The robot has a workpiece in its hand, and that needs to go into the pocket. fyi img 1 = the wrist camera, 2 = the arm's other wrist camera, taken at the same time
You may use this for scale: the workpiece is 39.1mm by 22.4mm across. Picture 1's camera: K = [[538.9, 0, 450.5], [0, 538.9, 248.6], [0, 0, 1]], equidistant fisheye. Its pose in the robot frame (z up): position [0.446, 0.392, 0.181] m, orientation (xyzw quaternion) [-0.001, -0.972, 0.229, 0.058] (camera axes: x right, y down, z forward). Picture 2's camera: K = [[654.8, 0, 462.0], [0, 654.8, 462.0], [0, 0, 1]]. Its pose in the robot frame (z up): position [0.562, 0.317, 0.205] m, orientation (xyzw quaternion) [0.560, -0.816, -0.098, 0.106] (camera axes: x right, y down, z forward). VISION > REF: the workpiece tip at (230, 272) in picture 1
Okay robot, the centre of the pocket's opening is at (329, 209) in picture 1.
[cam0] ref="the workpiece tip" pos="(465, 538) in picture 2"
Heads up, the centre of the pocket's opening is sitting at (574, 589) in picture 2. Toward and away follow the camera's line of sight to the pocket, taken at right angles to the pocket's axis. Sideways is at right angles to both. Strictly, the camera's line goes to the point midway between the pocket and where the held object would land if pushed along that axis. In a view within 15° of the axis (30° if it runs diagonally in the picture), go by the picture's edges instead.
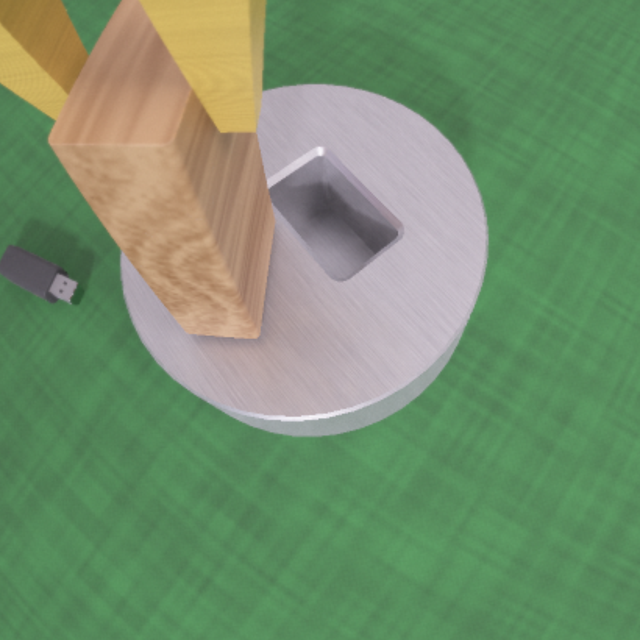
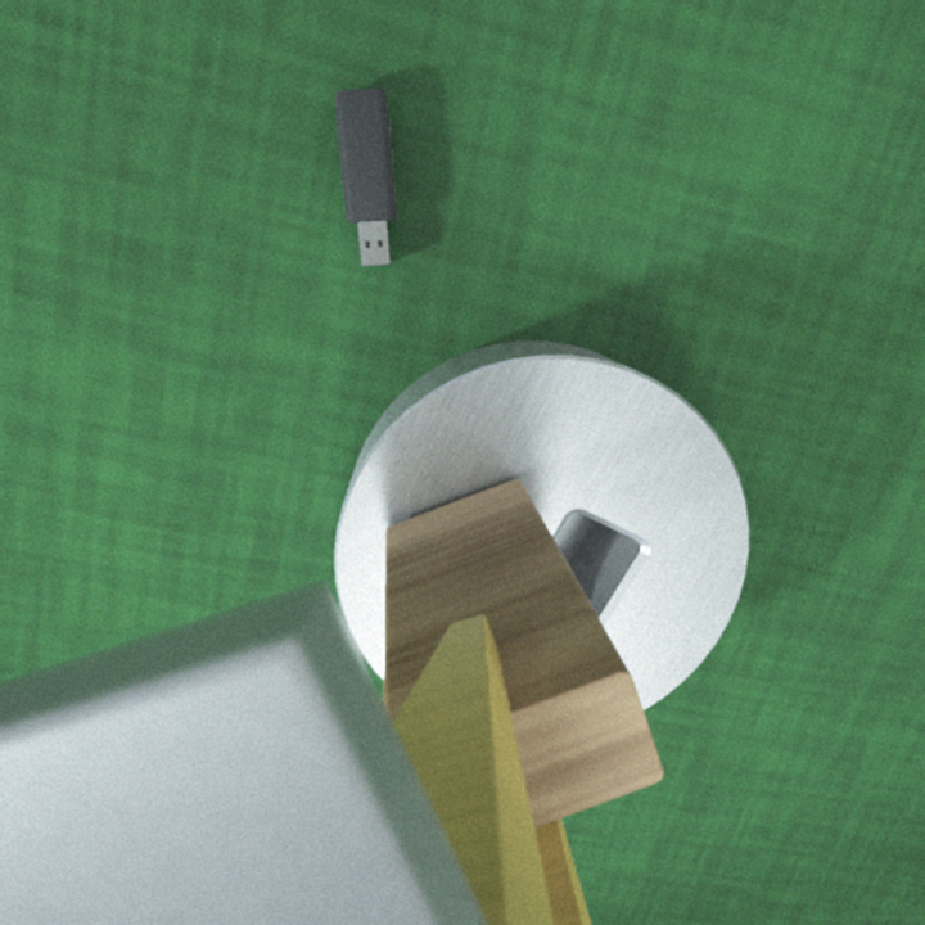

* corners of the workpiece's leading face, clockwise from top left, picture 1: (207, 213), (276, 217), (259, 339), (183, 333)
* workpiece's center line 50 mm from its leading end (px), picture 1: (187, 170)
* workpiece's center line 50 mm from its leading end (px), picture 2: (493, 644)
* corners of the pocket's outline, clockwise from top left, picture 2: (574, 511), (647, 546), (575, 661), (504, 631)
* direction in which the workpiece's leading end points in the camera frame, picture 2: [-0.11, -0.31, 0.94]
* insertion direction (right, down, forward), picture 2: [-0.06, -0.28, 0.96]
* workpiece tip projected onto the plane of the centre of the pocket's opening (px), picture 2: (464, 535)
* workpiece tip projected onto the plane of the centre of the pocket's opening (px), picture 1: (232, 276)
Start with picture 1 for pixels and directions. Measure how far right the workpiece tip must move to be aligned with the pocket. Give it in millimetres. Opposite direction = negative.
34.7
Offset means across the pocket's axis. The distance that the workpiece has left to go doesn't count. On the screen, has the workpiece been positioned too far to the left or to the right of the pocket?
It has been positioned too far to the left.
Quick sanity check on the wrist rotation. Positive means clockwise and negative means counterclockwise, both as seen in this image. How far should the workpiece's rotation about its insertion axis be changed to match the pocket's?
-43°
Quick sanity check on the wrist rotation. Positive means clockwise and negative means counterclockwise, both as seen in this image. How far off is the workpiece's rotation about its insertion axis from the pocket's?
43°
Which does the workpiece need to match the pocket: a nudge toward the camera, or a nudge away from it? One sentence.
It needs a nudge away from the camera.
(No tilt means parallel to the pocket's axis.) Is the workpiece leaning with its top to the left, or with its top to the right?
Top to the right
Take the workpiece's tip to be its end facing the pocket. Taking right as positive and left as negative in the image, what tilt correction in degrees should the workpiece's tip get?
3°
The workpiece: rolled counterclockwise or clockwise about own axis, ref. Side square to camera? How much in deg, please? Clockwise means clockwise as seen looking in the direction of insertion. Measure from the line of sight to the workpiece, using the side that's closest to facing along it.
clockwise, 32°
